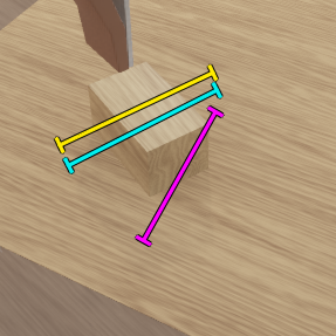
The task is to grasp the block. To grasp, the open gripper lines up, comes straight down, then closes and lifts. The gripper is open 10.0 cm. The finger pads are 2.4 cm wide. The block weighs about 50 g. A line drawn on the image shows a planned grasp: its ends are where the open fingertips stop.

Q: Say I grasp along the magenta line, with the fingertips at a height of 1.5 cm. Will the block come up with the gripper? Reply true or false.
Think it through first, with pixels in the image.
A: Open fingertips: (143, 240) and (215, 111)
Way in: clear.
The fingers overlap it by 1.9 cm from their tips.
They meet a corner or a slope.
That's too steep for friction to hold.
Answer: false
